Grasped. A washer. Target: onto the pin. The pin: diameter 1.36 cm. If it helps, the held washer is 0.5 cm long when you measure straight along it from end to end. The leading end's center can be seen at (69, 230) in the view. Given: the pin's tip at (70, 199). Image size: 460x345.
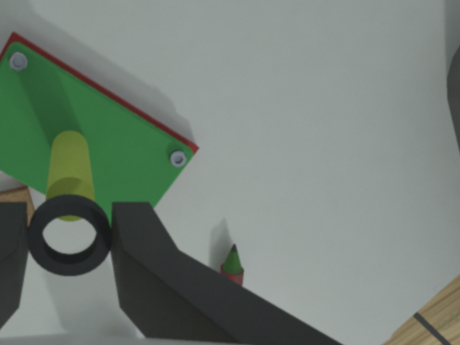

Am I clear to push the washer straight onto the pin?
Not yet. Shift the washer 5.3 mm toward the viewer. Then guide it straight on.
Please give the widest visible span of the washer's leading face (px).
81
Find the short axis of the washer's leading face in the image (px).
71
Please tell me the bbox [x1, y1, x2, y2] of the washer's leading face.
[29, 193, 110, 265]
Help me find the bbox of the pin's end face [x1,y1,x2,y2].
[45, 177, 94, 221]
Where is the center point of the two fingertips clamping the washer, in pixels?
(69, 227)
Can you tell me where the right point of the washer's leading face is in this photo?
(110, 230)
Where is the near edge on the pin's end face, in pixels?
(70, 177)
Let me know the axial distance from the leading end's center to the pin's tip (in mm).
7.3
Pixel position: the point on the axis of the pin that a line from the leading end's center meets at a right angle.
(70, 212)
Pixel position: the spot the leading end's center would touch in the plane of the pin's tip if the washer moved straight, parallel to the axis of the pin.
(69, 217)
